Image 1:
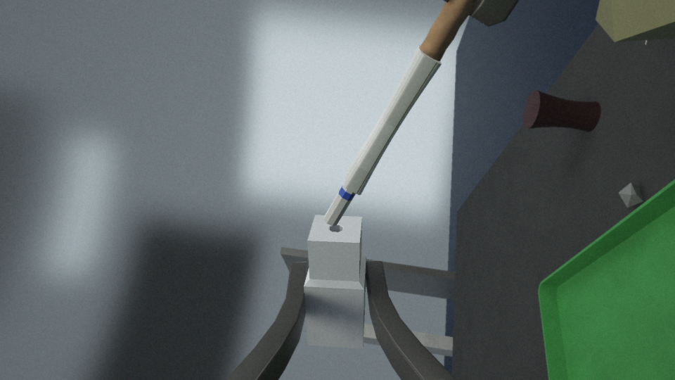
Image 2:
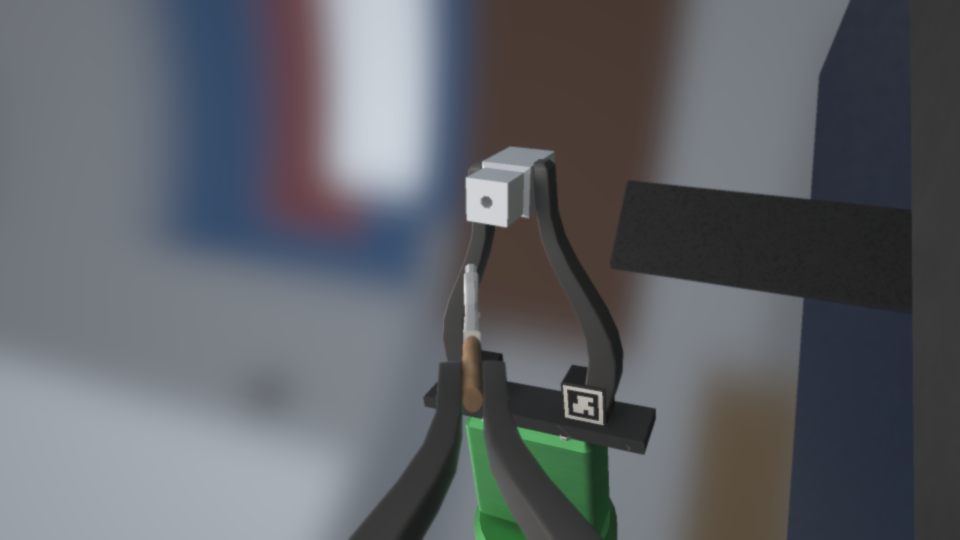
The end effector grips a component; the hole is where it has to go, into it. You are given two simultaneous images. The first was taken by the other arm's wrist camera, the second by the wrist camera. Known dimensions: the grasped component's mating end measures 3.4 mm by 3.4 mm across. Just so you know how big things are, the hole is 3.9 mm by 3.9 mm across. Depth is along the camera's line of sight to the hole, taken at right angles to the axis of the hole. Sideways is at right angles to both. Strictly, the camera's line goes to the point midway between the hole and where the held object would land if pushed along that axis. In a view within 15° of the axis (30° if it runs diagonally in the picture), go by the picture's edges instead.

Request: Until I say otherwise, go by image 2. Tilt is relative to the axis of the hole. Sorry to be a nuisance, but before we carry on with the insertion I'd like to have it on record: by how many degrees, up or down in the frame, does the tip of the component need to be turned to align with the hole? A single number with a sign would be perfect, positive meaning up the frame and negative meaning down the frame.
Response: -20°
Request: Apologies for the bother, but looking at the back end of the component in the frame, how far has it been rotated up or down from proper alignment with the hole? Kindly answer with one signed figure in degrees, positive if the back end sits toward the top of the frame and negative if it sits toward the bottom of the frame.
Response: -20°
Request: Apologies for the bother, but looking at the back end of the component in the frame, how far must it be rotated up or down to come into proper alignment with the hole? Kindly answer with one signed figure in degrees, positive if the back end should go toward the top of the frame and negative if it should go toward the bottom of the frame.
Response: +20°
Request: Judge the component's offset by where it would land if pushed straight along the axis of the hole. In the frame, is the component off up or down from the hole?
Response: down
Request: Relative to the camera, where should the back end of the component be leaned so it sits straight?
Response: Away from the camera
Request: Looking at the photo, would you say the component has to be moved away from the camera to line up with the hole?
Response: No
